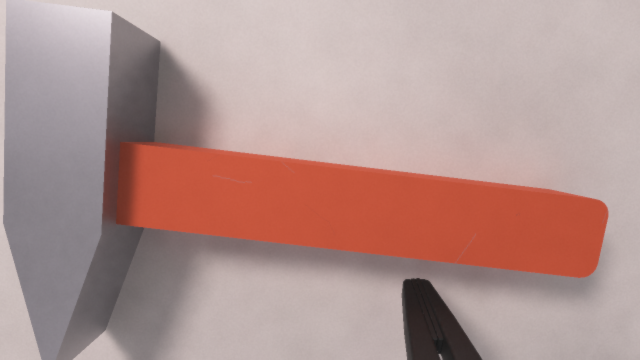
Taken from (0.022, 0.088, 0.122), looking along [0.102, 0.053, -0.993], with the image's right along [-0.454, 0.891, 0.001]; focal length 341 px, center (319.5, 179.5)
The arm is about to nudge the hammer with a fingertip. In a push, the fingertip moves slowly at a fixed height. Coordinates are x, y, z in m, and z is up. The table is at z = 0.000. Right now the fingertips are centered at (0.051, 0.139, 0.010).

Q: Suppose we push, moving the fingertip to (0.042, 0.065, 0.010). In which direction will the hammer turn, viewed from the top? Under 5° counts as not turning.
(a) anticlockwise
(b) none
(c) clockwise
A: a

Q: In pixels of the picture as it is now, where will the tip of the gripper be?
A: (229, 163)

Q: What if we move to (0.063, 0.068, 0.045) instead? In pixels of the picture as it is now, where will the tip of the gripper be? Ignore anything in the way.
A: (162, 259)

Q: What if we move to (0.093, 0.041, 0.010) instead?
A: (100, 264)

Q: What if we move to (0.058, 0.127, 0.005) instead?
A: (372, 279)
